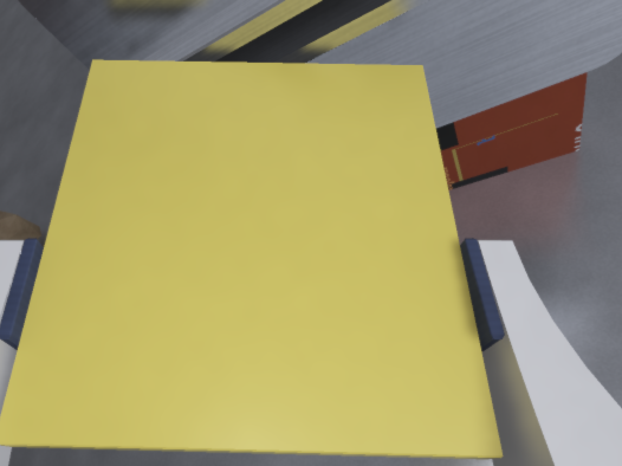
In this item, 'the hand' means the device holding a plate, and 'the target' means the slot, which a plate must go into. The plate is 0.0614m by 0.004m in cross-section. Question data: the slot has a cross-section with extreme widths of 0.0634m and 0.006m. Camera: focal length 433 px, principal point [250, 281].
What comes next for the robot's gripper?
Swing the plate's tail end 2 degrees to the near side, pivoting on its leading end. Twist it 31 degrees counterclockwise, as seen from its tail end. Move the plate 0.0058 m right and 0.0049 m to the near side. Then push it straight in.
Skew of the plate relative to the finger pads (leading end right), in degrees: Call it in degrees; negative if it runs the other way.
1
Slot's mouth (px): [287, 38]
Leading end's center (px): [256, 70]
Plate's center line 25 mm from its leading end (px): [254, 176]
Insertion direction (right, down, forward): [0.01, -0.89, 0.46]
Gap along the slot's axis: 0.0019 m
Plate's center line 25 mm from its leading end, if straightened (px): [257, 172]
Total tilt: 3 degrees
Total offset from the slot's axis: 0.0075 m
